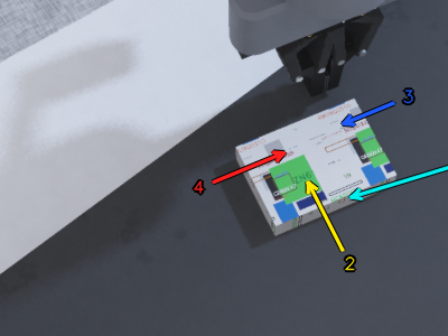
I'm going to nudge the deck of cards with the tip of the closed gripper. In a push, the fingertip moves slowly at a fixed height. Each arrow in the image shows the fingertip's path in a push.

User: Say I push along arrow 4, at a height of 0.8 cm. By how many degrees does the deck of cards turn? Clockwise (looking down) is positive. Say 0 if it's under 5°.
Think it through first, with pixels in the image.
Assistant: The push goes from [213, 182] to [283, 153].
In the image, it goes mostly right.
The center of mass is at [315, 166].
The push's line passes above the center of mass.
Pushing right, above the center of mass, turns it clockwise.
Answer: 11
